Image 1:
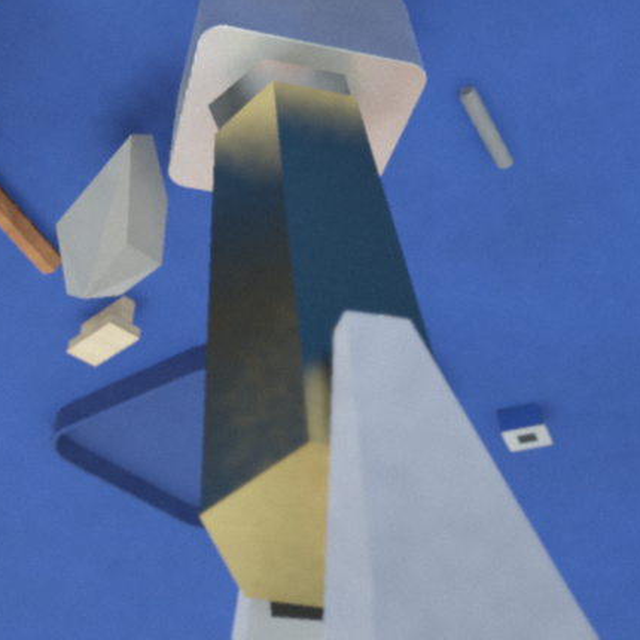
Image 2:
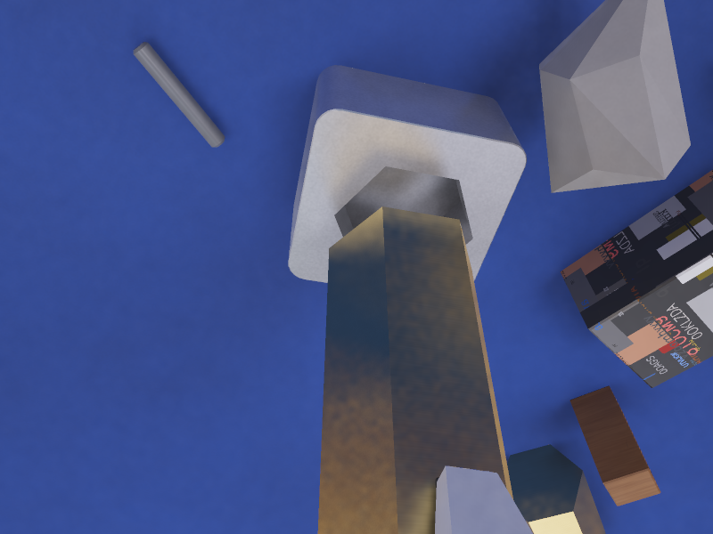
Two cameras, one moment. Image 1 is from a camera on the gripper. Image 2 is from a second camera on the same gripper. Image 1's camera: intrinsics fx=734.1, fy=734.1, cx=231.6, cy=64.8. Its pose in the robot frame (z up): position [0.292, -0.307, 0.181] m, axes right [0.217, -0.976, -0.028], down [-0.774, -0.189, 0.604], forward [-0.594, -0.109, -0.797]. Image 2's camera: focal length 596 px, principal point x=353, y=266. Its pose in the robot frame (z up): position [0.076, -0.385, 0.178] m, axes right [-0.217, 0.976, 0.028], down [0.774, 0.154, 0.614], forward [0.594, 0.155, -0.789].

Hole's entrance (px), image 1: x=285, y=120
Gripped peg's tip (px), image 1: x=295, y=149
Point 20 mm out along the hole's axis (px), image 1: x=287, y=174
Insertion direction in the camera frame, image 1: [0.03, -0.60, 0.80]
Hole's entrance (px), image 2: x=404, y=227
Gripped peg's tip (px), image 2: x=402, y=259
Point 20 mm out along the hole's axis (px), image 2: x=412, y=269
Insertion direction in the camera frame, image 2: [-0.03, -0.61, 0.79]
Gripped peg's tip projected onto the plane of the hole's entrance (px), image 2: x=397, y=232
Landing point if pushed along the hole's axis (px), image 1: x=293, y=114
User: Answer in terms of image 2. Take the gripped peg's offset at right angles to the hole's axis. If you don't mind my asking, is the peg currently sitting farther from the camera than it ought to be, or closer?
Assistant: farther
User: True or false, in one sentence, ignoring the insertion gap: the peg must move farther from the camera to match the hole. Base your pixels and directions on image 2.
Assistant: False, it must not move farther from the camera.
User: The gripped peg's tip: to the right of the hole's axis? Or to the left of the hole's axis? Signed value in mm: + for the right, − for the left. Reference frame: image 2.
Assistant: -2.3
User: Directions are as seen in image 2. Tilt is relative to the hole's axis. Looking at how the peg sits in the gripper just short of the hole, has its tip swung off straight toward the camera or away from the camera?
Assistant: Its tip has swung 9.2° toward the camera.
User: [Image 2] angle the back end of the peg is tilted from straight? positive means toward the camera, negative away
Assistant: -9.2°
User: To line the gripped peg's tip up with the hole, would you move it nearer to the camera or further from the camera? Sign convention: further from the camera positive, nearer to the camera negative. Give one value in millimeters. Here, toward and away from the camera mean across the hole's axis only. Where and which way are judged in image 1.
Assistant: 1.7
